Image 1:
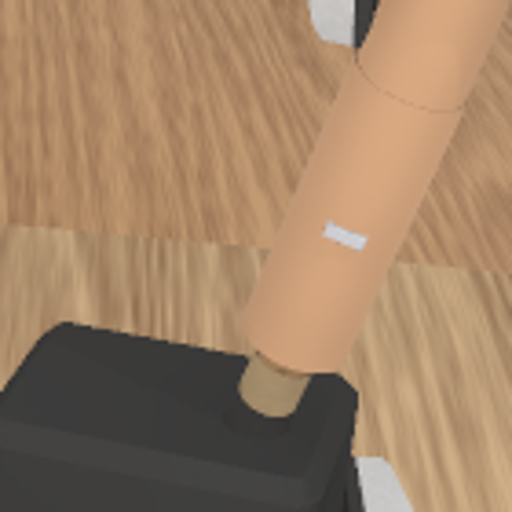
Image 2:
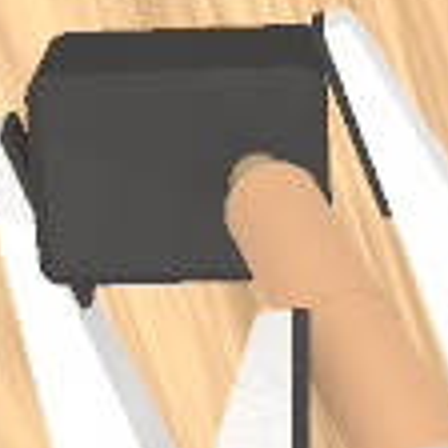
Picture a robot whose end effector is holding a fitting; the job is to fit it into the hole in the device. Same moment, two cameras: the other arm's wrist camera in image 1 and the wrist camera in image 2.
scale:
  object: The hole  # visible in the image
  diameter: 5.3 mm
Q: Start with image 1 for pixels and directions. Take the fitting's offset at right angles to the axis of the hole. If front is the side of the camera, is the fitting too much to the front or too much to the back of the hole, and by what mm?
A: Too much to the back, 2.1 mm.

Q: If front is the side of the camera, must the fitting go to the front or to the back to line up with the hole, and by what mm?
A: To the front, 2.1 mm.

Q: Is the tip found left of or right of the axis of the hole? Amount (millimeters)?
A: 0.6 mm right

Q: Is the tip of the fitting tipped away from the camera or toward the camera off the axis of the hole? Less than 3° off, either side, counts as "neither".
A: away

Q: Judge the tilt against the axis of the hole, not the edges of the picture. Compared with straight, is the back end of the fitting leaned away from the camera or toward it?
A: Toward the camera

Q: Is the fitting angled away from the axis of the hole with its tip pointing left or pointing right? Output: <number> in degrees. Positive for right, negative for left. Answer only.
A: -14

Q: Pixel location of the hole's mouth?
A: [256, 421]

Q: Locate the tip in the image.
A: [267, 396]

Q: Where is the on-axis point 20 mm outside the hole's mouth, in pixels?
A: [284, 176]

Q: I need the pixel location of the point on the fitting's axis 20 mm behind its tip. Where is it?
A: [361, 189]

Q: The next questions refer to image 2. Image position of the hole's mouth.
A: [254, 196]

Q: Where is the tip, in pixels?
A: [255, 176]

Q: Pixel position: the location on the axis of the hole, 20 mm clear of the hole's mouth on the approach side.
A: [244, 278]

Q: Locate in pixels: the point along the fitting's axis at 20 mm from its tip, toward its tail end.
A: [314, 279]

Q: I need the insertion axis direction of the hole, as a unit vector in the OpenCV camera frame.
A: [0.02, -0.35, 0.94]

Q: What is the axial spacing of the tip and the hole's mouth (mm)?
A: 1.0

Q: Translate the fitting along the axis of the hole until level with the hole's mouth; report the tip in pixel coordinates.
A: [256, 173]

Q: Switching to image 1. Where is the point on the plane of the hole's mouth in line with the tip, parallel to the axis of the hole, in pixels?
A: [265, 408]

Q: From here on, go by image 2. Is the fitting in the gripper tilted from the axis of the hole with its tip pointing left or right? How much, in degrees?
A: 17° left
